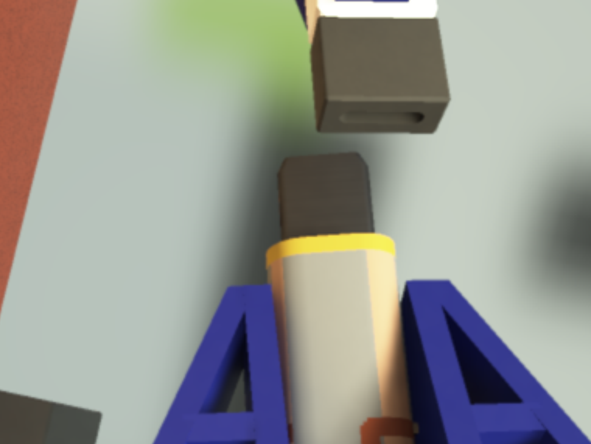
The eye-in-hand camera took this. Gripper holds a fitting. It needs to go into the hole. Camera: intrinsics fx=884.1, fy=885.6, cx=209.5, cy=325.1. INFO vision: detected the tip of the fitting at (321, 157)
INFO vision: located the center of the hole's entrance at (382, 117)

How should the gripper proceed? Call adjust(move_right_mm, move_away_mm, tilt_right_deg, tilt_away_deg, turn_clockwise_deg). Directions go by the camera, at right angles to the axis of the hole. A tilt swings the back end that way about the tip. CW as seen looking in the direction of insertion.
adjust(7.3, 9.5, 0, -6, 8)
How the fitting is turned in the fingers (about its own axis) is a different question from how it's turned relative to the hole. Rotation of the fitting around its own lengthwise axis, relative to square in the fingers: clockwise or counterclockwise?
Counterclockwise
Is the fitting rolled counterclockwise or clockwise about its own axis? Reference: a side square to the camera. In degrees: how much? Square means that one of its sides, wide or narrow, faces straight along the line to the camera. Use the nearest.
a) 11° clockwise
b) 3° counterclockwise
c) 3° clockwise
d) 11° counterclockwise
c
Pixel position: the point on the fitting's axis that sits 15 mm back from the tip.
(331, 286)
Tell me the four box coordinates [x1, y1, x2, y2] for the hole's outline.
[339, 111, 425, 123]
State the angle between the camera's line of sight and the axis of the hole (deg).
54°
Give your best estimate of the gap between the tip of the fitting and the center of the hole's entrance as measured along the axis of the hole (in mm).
10.9 mm
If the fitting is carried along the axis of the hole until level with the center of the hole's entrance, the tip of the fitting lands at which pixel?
(314, 77)
